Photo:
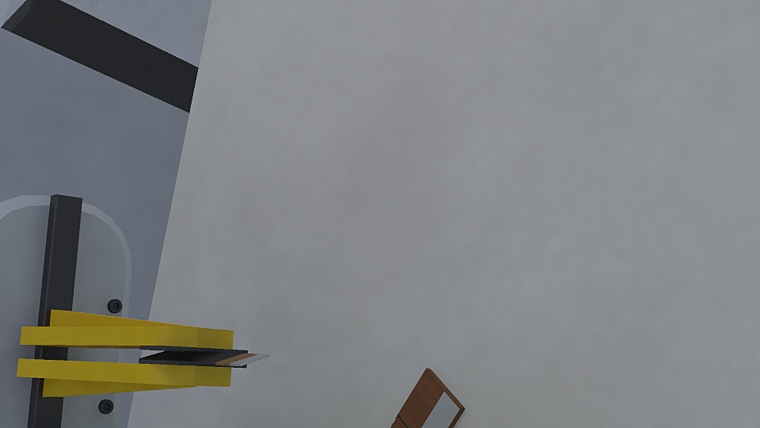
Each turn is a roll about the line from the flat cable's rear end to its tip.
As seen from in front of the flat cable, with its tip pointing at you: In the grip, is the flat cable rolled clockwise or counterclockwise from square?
counterclockwise
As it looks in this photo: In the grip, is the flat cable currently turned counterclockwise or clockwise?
counterclockwise
